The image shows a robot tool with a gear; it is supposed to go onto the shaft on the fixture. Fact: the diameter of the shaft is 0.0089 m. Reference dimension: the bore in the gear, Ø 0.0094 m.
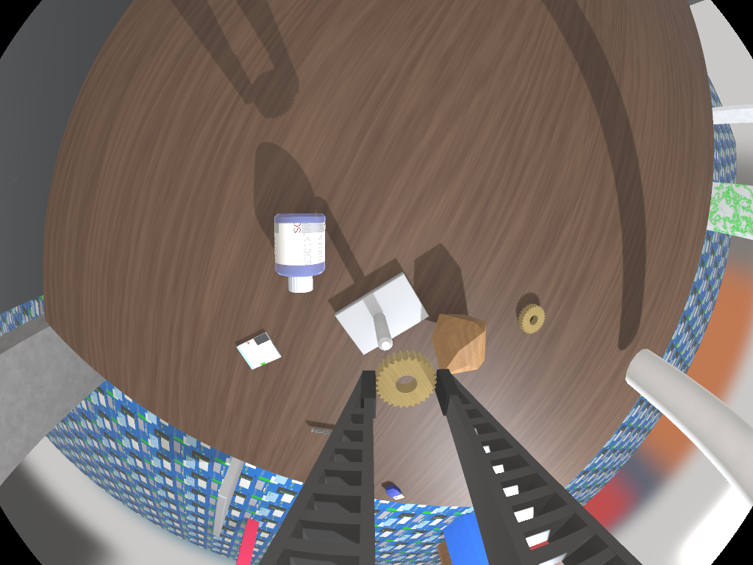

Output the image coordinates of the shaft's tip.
(385, 345)

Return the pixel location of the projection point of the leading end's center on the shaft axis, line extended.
(394, 384)

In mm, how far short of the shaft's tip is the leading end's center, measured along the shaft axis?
39.2 mm

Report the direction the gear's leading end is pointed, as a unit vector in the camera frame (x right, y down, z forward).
[-0.02, -0.25, 0.97]

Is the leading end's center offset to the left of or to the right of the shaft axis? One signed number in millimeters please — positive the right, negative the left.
5.3

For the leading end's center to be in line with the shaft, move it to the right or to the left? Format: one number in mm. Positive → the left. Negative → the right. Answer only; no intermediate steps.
5.3

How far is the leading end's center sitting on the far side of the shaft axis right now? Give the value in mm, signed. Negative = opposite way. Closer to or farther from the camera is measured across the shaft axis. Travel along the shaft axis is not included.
-3.4

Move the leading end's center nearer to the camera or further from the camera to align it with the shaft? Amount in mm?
3.4 mm further

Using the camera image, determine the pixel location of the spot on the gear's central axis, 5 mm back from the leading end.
(405, 381)

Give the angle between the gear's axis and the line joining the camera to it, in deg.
35
